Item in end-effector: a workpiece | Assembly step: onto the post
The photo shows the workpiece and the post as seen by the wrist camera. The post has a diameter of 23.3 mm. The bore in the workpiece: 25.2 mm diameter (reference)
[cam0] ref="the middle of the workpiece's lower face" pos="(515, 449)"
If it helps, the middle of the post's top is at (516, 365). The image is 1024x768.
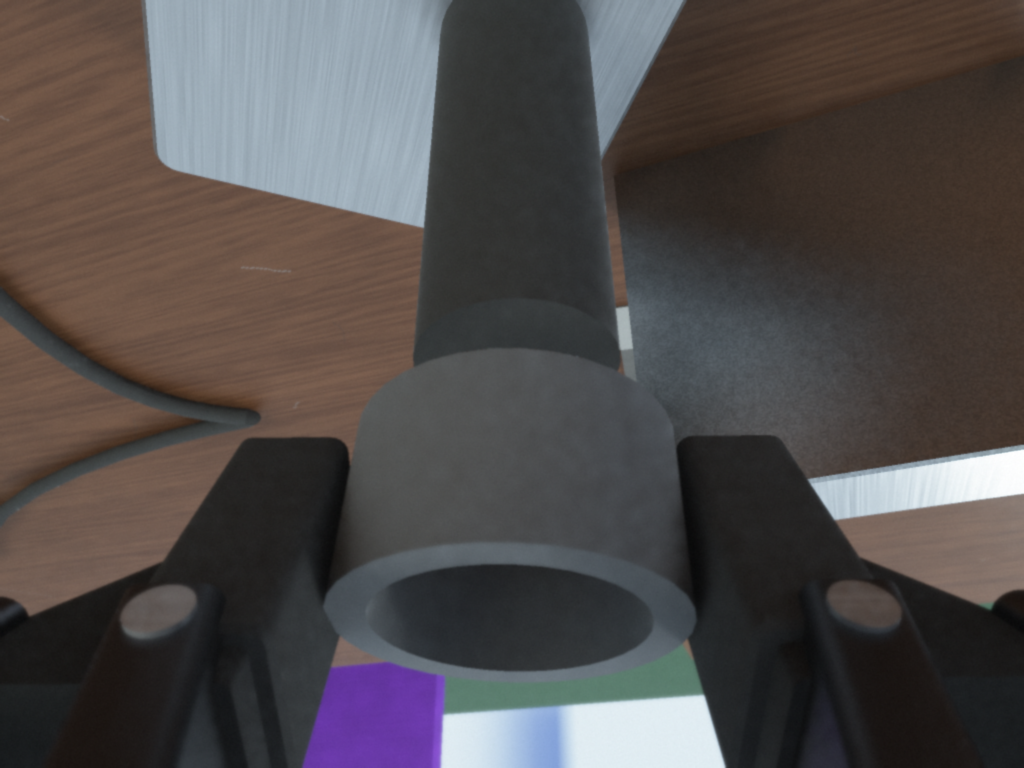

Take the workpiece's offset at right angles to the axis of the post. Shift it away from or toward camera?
Away
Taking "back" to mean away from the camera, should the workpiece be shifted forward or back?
back
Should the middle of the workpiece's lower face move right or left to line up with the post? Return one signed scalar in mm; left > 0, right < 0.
-0.2
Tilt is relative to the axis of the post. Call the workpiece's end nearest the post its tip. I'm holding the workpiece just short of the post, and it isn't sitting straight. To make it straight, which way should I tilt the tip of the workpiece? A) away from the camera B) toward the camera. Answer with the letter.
B
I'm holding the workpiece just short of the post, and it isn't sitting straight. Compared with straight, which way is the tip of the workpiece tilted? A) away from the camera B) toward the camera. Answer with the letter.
A
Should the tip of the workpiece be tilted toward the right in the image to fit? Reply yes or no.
no
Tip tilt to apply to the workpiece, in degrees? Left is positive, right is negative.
+2°
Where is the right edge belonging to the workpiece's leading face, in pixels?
(672, 452)
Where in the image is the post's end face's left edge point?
(413, 365)
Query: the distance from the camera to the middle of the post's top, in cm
8.5 cm
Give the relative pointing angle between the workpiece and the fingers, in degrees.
27°
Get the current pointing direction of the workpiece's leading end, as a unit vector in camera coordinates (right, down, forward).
[0.03, -0.79, 0.61]
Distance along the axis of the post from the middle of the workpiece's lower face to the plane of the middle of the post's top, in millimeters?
11.4 mm
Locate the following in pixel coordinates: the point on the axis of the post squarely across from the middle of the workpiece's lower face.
(517, 454)
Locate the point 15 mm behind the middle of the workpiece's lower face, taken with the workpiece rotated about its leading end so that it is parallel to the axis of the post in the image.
(516, 591)
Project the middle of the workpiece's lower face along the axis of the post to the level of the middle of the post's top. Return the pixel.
(515, 359)
